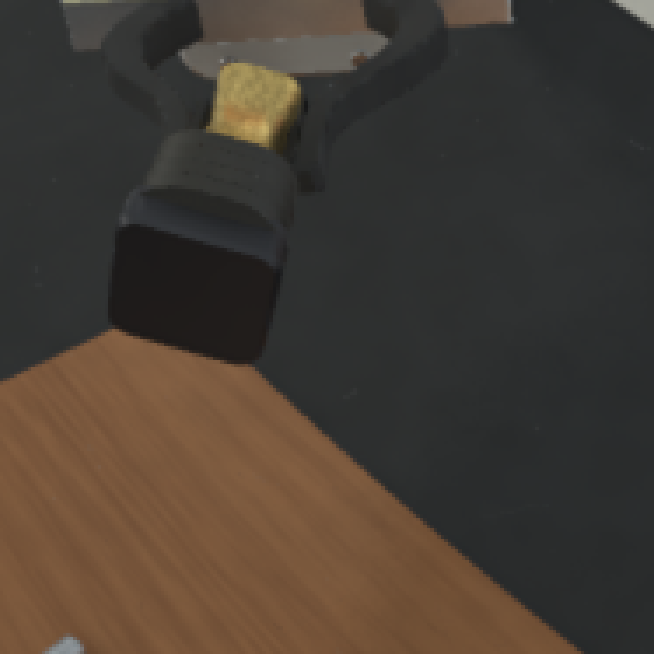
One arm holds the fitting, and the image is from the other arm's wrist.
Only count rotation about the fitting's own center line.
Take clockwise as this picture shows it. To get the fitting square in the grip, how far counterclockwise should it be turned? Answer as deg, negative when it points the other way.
19

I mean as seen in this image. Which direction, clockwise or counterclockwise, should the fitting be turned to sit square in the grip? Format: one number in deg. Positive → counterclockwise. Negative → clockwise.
19

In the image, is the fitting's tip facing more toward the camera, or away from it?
Toward
